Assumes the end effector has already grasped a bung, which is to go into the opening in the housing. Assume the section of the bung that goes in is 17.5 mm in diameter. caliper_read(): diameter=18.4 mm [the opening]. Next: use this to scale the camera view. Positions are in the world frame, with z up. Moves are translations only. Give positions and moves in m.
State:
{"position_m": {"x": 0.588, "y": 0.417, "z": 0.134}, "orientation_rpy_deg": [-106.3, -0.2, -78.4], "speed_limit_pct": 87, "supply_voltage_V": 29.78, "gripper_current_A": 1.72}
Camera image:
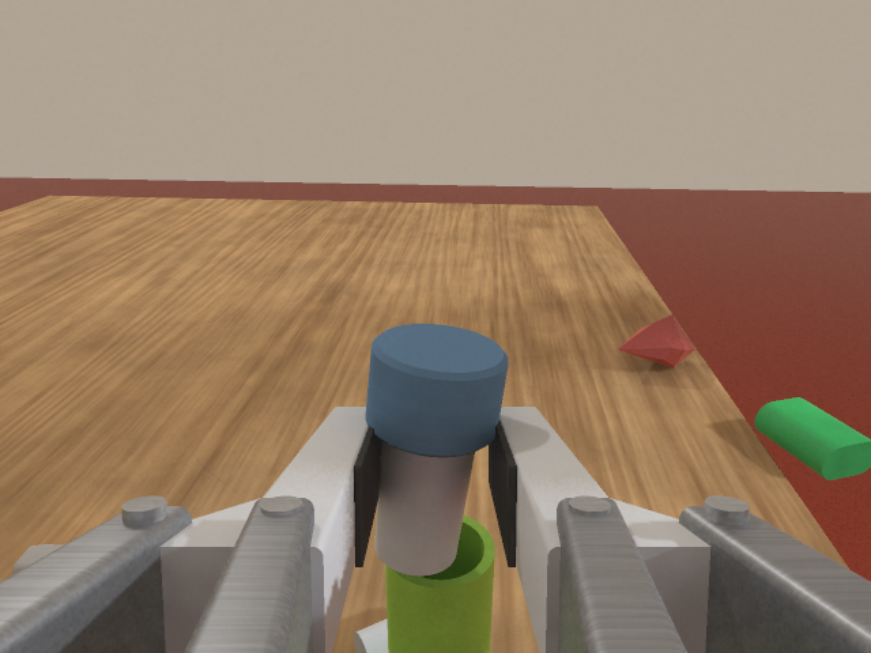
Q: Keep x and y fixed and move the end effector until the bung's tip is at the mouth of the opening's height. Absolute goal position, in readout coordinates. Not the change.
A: {"x": 0.588, "y": 0.417, "z": 0.132}
